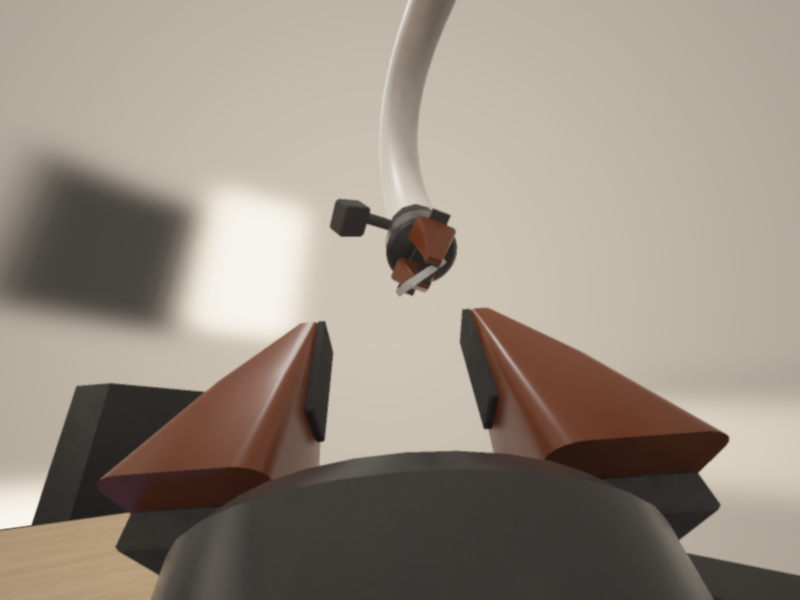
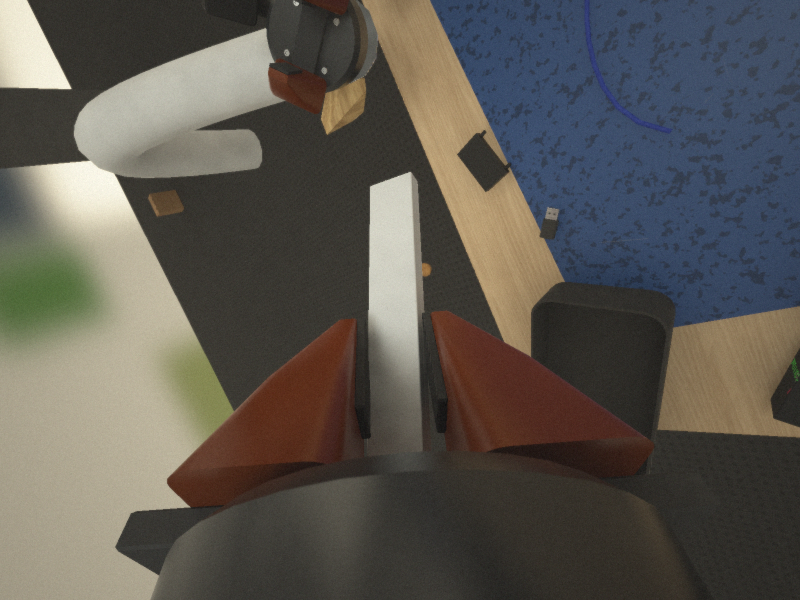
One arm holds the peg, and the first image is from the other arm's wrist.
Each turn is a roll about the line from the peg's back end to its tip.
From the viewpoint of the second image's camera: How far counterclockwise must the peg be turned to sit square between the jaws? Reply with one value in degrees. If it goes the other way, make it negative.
-25
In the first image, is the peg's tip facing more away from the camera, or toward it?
Toward
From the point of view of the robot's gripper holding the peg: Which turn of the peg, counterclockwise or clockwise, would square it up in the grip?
Clockwise
